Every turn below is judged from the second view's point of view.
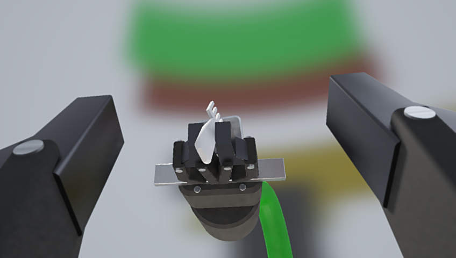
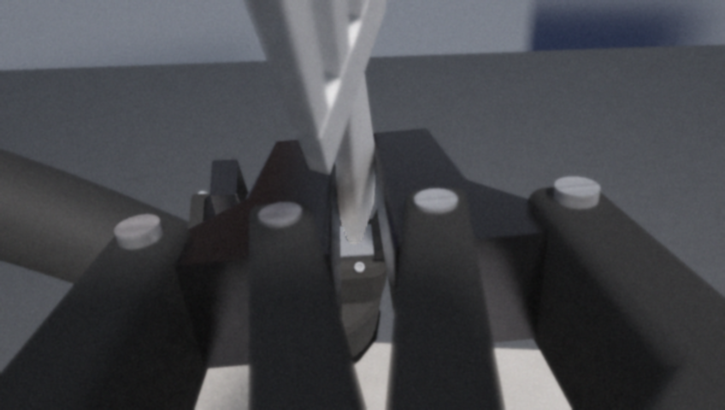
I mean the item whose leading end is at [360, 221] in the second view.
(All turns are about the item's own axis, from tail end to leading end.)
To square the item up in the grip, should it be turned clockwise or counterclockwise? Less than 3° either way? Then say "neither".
counterclockwise
